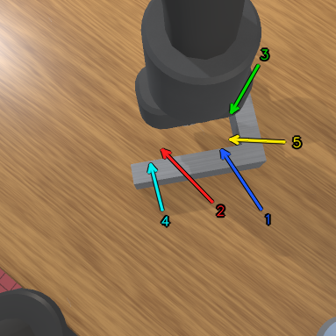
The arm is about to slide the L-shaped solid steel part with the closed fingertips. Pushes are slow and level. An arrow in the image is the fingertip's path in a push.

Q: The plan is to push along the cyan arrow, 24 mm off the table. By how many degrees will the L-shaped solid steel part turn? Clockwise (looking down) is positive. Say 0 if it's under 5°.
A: 12

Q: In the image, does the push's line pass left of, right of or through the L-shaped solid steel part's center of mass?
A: Left of it

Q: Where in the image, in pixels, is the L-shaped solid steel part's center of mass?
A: (215, 139)

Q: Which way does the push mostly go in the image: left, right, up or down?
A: up

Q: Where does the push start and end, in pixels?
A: From (162, 209) to (150, 164)
